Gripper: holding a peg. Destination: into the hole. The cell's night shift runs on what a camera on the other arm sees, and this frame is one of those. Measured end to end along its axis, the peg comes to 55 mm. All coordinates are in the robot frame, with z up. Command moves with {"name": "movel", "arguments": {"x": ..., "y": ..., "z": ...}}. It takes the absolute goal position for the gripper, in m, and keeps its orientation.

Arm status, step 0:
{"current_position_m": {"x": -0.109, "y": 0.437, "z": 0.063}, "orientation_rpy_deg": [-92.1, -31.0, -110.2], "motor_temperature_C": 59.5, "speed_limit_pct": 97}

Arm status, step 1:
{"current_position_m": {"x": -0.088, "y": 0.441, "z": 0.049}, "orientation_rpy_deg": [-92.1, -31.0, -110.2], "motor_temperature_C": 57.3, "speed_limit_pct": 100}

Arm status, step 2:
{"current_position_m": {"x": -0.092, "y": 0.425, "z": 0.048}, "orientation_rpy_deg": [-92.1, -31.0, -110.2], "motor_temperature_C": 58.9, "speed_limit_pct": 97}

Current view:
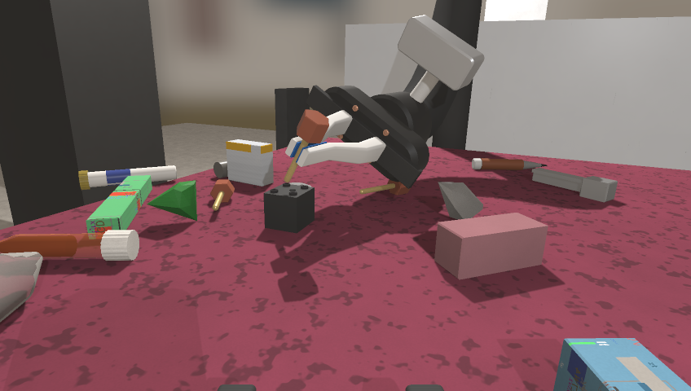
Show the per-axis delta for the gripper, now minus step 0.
{"x": 0.017, "y": -0.012, "z": -0.015}

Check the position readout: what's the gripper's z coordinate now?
0.048
